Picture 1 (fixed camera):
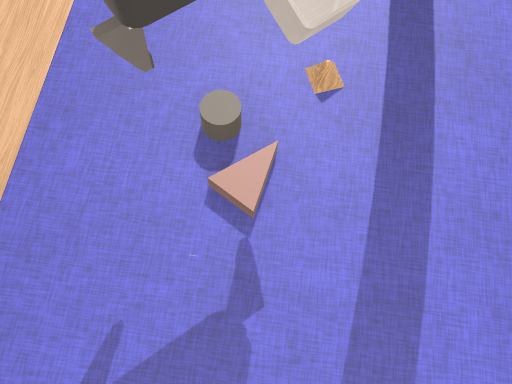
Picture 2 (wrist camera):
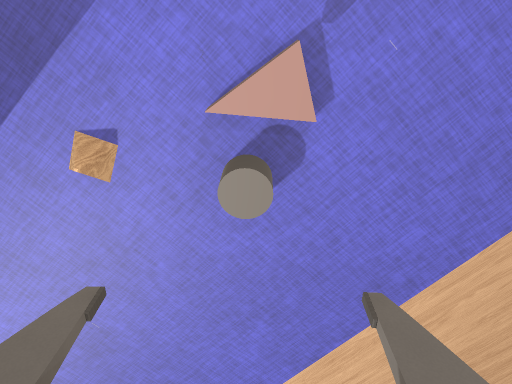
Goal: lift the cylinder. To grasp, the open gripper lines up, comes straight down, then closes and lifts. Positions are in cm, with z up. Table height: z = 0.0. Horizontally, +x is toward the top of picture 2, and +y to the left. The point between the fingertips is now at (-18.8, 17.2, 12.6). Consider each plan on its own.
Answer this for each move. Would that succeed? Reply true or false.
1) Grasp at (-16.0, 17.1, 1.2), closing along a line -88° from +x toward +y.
false
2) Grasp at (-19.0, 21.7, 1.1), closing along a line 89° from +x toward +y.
false
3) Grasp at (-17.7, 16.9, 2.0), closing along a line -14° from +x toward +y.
true
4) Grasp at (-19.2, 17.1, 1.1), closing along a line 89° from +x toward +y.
true
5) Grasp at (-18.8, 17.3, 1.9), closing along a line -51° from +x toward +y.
true
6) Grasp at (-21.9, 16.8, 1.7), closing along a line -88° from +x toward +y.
false
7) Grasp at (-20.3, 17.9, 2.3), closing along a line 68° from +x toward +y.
false
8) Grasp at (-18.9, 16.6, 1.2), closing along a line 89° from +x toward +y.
true
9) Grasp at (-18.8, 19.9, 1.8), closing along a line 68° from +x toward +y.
false
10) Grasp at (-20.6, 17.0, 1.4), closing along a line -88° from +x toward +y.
false
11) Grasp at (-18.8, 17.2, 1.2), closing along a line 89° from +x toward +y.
true
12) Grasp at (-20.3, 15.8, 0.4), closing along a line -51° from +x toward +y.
false
